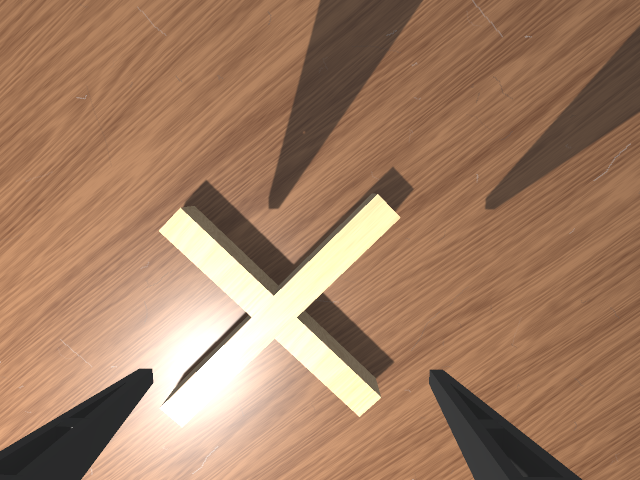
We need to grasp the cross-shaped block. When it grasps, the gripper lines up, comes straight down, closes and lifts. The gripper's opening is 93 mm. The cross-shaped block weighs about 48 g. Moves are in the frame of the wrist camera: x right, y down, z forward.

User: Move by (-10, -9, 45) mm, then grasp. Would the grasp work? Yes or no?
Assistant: No
